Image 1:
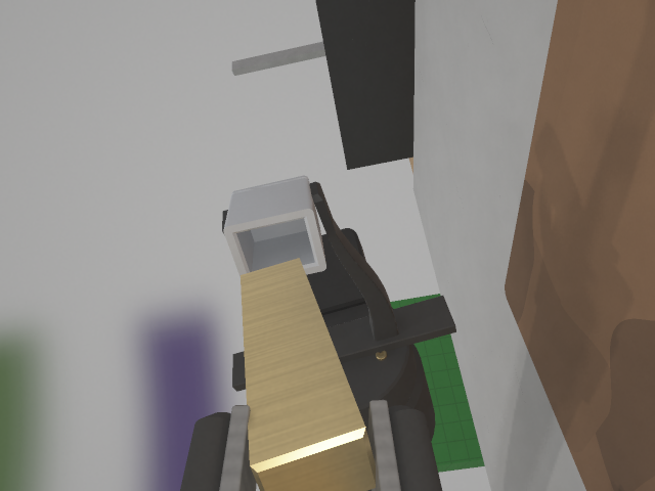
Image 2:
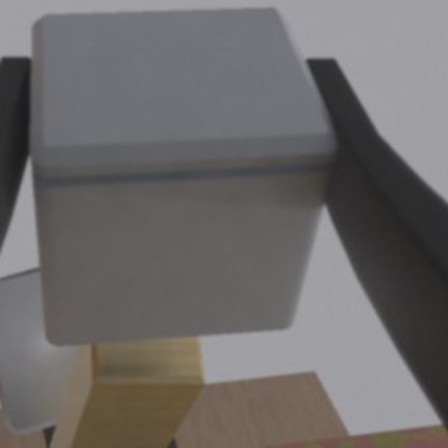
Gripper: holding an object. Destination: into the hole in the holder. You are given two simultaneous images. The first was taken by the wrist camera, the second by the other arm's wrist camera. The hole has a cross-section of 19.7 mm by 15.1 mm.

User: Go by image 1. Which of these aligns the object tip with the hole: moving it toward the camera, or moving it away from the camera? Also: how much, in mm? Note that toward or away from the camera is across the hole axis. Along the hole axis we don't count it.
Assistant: Away, 3 mm
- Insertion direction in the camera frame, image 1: [-0.08, -0.52, 0.85]
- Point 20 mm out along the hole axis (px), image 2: (153,355)
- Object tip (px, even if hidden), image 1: (275,283)
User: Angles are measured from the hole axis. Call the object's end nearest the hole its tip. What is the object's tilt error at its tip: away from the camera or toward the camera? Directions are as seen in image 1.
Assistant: The tip is off by 11° away from the camera.
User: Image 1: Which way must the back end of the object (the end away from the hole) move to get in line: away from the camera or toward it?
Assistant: Away from the camera
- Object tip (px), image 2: (147,342)
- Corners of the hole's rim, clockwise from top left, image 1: (236,234), (304,219), (315,263), (251,277)
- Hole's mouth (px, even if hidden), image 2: (161,254)
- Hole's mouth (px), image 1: (276,249)
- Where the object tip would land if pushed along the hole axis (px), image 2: (154,235)
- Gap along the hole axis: 21 mm
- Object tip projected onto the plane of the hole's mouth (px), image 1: (275,241)
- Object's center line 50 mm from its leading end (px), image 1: (306,421)
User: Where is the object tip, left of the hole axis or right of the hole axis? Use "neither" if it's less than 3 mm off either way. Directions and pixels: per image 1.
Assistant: neither
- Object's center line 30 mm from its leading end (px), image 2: (112,425)
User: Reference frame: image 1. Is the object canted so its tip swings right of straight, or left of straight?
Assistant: Left
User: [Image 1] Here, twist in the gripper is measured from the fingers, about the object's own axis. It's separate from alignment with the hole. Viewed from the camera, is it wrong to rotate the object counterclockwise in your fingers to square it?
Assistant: Yes
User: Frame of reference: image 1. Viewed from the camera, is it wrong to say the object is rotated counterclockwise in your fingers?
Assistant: No
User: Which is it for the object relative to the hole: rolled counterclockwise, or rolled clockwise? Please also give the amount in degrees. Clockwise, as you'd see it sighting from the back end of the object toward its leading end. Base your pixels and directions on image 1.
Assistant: Counterclockwise, 1 deg
